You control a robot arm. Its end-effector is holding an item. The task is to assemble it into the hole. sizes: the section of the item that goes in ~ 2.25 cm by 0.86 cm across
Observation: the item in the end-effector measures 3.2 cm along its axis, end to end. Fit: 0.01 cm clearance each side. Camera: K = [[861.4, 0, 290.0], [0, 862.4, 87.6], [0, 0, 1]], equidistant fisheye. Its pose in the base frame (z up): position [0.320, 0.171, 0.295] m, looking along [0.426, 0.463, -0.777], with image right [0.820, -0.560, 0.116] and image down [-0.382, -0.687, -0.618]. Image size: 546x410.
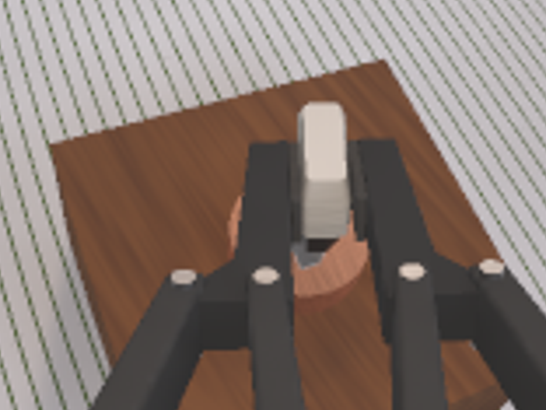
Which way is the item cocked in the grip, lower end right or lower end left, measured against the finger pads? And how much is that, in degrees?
0.0 deg
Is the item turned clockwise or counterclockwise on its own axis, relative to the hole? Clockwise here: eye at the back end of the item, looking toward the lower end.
Clockwise
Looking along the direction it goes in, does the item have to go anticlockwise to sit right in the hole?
Yes
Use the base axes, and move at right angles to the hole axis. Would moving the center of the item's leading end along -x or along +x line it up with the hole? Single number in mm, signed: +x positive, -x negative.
1.8
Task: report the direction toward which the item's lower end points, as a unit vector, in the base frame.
[0.07, -0.11, -0.99]
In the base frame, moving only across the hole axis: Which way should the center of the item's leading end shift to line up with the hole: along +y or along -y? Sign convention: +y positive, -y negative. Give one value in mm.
7.6
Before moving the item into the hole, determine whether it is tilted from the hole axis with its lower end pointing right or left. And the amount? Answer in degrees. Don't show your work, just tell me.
7.6 deg right
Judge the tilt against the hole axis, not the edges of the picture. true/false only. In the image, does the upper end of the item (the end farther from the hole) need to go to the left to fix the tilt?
false
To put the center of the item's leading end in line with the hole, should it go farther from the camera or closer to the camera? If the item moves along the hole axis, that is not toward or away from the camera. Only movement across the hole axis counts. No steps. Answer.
Farther
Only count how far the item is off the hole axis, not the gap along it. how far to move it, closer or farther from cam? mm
farther, 6.4 mm
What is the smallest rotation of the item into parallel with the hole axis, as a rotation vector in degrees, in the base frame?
[7, 4, 0]
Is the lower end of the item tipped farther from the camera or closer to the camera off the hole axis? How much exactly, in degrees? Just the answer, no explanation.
1.3 deg closer
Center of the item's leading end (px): [321, 215]
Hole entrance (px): [300, 230]
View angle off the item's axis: 33.1 deg
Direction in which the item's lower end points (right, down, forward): [0.01, 0.66, 0.75]
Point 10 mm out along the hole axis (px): [304, 213]
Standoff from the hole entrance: 21.8 mm
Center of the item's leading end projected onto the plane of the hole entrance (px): [310, 253]
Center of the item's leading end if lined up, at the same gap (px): [310, 191]
